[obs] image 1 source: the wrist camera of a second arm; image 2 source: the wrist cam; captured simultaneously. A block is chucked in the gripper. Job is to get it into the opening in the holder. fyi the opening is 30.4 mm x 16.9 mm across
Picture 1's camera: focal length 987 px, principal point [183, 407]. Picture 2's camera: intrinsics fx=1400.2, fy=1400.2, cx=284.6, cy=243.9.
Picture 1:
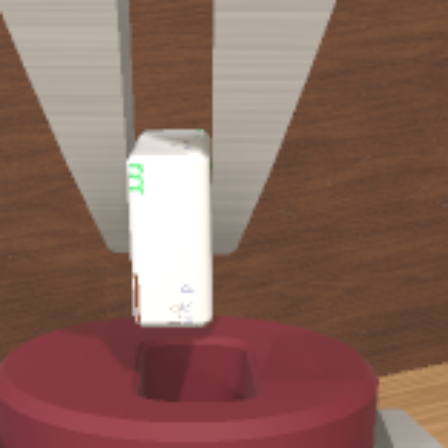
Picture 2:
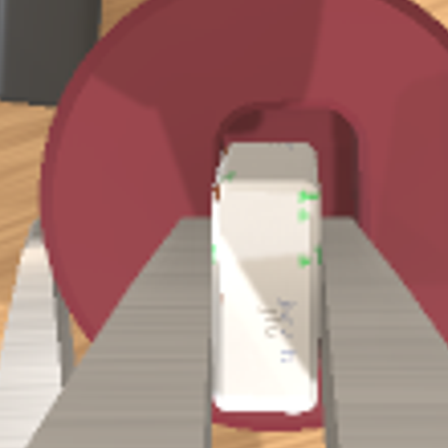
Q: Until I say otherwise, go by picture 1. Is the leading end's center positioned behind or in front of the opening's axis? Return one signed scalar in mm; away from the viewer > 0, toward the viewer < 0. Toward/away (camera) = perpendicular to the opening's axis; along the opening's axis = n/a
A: 0.5
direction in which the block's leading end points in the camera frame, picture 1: [0.03, 0.92, 0.40]
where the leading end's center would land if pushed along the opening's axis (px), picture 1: [176, 365]
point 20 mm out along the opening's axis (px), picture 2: [299, 263]
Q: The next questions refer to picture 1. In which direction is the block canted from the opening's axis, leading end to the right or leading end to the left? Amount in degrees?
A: 2° right
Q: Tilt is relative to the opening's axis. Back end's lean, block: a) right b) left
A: b
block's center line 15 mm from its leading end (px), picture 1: [172, 203]
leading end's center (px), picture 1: [176, 302]
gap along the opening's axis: 9.8 mm
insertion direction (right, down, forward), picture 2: [-0.02, -0.18, 0.98]
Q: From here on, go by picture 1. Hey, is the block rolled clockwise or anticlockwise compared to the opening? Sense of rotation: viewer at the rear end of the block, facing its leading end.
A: clockwise
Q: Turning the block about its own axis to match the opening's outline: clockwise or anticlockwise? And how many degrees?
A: 2° anticlockwise
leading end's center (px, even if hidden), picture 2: [269, 243]
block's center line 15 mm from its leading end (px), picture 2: [266, 278]
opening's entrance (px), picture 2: [293, 232]
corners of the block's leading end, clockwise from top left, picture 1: [151, 282], [206, 281], [204, 327], [141, 328]
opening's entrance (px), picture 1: [196, 366]
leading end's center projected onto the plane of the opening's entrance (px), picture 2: [268, 229]
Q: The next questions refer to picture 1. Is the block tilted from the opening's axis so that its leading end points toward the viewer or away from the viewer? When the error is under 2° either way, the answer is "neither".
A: away
